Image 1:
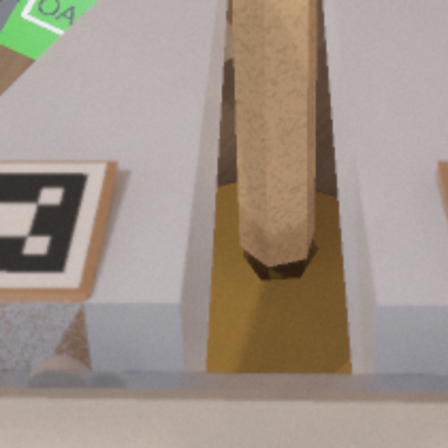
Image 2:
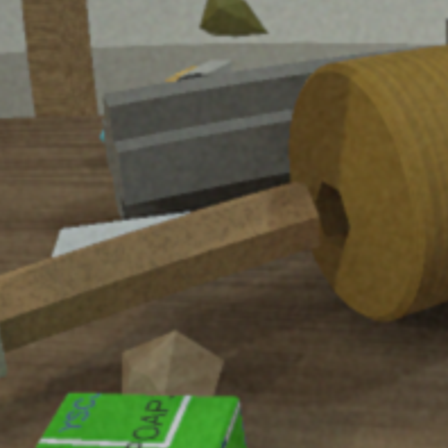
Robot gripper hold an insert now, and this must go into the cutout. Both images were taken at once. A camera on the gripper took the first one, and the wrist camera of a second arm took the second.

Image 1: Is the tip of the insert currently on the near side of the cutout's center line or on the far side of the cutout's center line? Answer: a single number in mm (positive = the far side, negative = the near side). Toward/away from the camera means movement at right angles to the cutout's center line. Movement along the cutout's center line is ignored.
-2.1

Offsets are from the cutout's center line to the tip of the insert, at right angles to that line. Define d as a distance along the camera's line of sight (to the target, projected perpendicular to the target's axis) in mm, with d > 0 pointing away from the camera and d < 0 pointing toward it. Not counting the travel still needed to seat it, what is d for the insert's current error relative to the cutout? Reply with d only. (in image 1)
-2.1

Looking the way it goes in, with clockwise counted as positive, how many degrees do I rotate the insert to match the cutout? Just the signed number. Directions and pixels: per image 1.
+16.1

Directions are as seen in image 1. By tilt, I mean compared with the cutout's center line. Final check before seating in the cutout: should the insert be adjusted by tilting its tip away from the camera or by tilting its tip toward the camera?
It should be adjusted by tilting its tip 3.5° away from the camera.

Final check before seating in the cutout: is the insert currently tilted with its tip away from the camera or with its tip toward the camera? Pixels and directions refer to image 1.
It is tilted with its tip 3.5° toward the camera.

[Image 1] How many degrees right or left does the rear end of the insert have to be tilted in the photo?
6.4° left.
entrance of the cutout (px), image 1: (280, 251)
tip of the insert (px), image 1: (277, 237)
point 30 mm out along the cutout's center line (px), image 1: (264, 151)
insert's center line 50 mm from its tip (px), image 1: (275, 44)
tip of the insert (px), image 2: (306, 213)
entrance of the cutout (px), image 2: (332, 215)
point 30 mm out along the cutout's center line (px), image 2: (215, 248)
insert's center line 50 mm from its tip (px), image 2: (99, 279)
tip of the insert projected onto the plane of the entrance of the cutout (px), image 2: (331, 206)
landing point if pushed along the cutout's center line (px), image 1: (280, 258)
